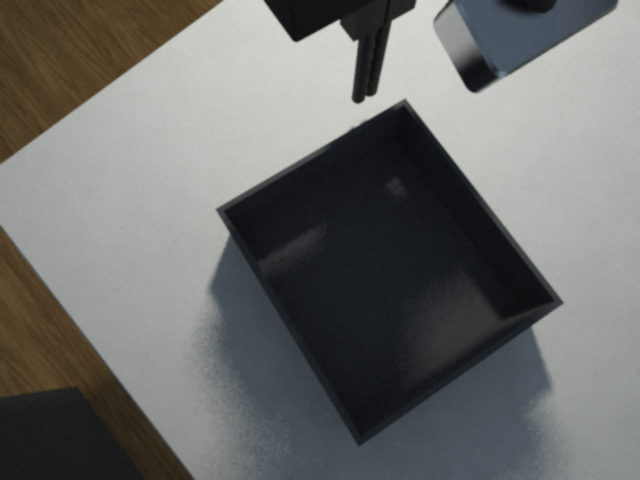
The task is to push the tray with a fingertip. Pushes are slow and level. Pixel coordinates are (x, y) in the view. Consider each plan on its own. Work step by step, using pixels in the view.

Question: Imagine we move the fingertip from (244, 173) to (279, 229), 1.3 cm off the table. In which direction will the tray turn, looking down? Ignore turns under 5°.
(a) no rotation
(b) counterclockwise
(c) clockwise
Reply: Center of mass: (377, 264)
Looking along the push, its line passes 4.6 cm right of the center of mass.
Pushing on the right turns it counterclockwise.
Answer: b

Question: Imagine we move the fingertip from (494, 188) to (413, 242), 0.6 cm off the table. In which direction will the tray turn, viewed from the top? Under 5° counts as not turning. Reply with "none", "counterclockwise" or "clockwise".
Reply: Center of mass: (377, 264)
The line of the push goes through the center of mass.
That leaves almost no lever to turn it.
Answer: none

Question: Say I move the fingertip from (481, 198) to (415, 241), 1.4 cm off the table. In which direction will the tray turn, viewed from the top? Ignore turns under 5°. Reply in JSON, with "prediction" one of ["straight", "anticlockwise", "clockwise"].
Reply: Center of mass: (377, 264)
The line of the push goes through the center of mass.
That leaves almost no lever to turn it.
Answer: {"prediction": "straight"}
